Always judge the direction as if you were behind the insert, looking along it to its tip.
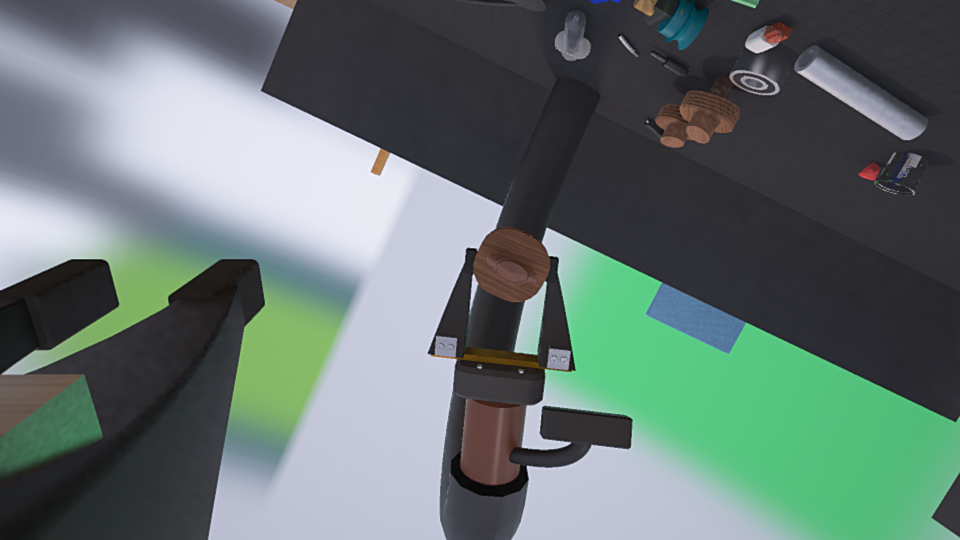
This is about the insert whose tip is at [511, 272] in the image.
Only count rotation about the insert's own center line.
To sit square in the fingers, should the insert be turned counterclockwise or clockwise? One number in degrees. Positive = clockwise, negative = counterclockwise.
19
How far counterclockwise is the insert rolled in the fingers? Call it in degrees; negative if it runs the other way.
19
